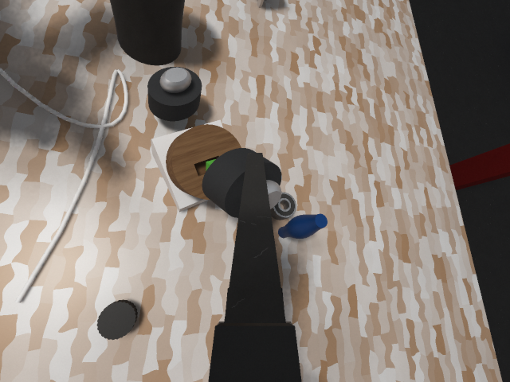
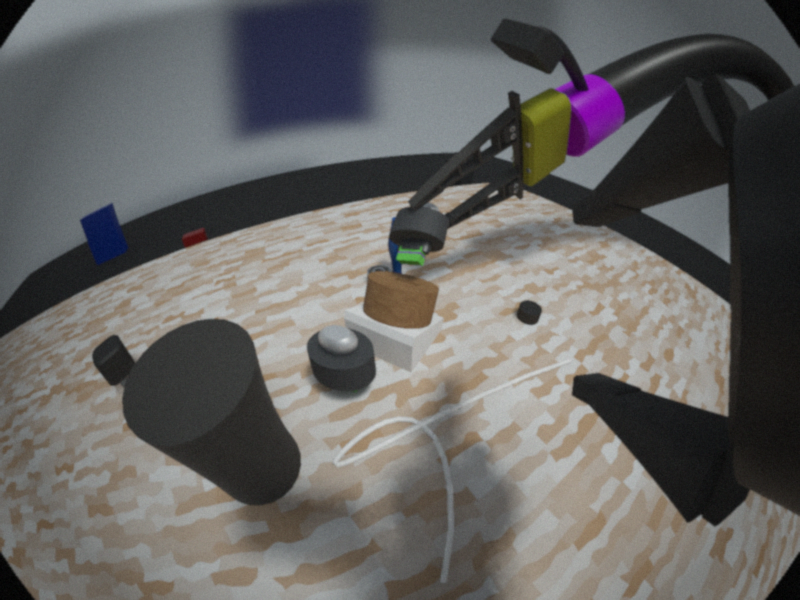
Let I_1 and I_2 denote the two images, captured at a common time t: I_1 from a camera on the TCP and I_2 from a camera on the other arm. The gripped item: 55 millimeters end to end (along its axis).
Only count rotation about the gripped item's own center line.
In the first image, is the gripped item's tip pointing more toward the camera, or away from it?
away

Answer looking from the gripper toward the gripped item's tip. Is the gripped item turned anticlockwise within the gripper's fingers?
no

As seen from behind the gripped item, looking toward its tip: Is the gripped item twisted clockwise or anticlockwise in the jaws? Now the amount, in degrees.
clockwise, 8°

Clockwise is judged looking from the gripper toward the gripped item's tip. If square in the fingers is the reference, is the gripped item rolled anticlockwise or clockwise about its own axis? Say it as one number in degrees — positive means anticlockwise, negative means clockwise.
-8
